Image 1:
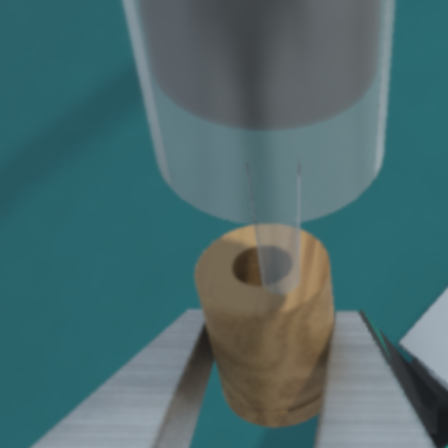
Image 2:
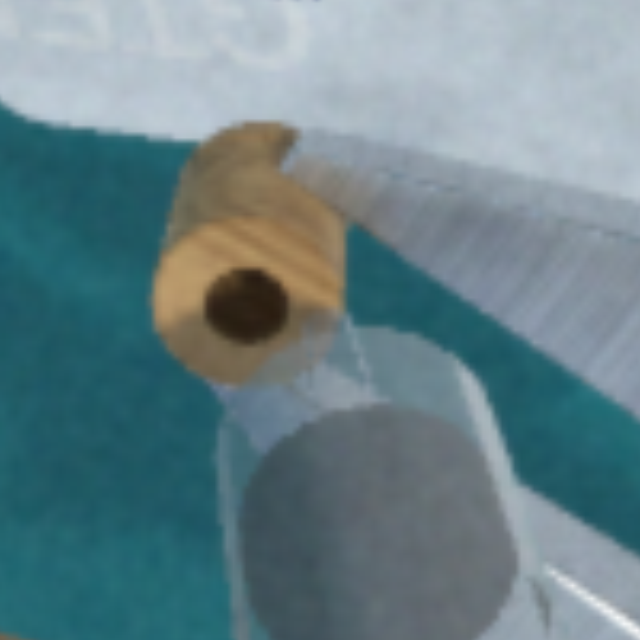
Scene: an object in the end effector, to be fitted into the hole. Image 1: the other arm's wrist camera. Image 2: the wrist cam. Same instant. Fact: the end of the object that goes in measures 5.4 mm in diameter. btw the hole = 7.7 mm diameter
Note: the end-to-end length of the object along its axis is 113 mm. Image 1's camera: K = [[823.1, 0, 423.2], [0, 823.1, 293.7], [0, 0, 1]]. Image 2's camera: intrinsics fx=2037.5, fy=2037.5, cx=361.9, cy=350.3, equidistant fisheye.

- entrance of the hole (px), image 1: [262, 265]
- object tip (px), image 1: [280, 280]
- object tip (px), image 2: [328, 330]
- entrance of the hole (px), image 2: [246, 306]
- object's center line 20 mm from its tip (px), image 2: [354, 444]
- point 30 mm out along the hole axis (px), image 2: [220, 484]
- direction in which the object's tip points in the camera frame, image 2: [-0.12, -0.46, 0.88]
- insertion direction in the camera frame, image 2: [0.02, -0.47, 0.88]
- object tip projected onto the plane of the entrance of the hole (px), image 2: [330, 311]
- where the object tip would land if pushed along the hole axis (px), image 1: [284, 302]
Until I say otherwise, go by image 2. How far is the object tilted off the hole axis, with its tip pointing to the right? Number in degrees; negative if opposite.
-7
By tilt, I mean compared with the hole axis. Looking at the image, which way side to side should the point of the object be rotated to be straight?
Right
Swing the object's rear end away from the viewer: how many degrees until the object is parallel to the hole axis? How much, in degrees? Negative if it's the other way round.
1
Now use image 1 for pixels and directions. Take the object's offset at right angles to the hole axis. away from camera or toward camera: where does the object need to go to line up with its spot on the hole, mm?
away from camera, 7.2 mm
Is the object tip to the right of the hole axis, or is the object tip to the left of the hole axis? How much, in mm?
right, 1.9 mm
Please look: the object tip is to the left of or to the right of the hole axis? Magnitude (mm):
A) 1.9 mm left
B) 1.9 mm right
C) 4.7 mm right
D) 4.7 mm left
B
